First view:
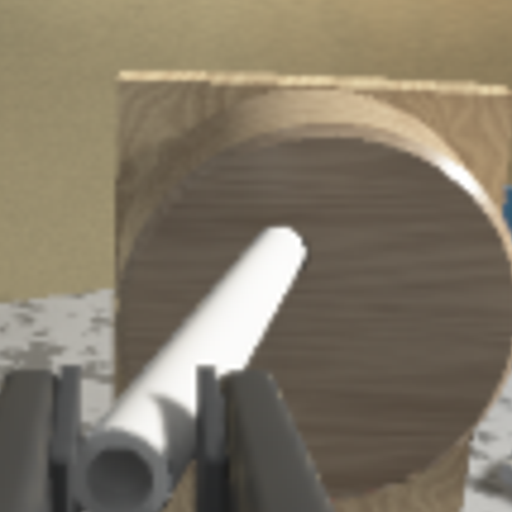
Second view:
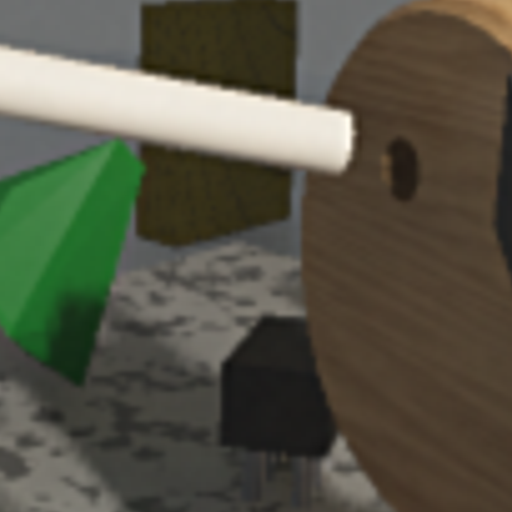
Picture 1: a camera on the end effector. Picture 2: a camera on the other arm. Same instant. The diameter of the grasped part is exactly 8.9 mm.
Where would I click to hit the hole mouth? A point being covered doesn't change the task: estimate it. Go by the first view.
(284, 255)
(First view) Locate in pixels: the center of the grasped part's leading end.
(278, 251)
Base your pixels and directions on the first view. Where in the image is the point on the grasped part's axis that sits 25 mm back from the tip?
(263, 273)
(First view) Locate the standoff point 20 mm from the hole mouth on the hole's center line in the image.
(296, 294)
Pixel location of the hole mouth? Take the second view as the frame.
(401, 169)
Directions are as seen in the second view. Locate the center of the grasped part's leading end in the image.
(339, 144)
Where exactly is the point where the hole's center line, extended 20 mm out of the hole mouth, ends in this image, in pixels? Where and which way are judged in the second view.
(273, 179)
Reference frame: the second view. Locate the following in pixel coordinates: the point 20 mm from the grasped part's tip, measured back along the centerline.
(200, 118)
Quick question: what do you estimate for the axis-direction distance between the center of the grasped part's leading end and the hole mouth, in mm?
8.8
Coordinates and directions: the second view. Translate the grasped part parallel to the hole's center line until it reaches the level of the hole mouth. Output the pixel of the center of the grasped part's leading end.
(394, 140)
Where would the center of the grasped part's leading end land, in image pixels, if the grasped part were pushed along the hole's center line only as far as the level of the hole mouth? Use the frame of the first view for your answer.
(273, 235)
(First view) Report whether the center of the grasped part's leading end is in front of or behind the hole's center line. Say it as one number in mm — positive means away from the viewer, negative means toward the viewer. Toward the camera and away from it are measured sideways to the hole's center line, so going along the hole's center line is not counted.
-4.2
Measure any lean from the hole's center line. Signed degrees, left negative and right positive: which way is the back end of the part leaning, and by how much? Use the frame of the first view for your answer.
-7°
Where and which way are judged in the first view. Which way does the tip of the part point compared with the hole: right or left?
Right
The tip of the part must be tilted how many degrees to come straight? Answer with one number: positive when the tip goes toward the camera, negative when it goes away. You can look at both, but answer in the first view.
+14°
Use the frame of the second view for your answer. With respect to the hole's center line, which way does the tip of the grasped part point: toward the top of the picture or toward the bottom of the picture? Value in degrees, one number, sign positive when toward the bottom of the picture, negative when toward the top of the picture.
13
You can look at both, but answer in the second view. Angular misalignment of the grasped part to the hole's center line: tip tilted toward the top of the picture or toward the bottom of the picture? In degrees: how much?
13° down
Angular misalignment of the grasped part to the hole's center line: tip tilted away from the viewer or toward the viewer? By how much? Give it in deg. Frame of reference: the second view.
9° toward
